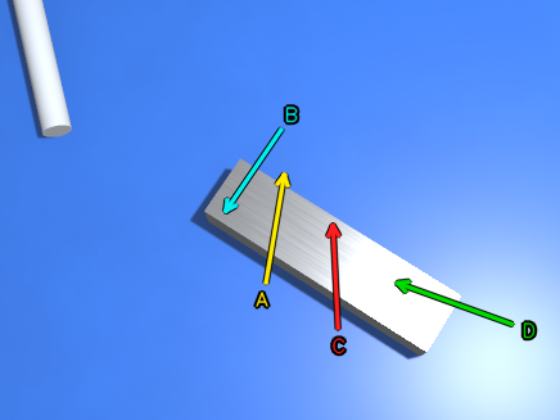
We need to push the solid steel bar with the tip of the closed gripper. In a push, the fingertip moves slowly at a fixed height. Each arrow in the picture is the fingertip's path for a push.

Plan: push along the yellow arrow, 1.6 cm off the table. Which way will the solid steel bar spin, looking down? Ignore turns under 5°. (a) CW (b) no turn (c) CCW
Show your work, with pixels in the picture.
The push goes from (266, 282) to (284, 174).
In the picture, it goes mostly up.
The center of mass is at (330, 257).
The push's line passes left of the center of mass.
Pushing up, left of the center of mass, turns it clockwise.
Answer: a
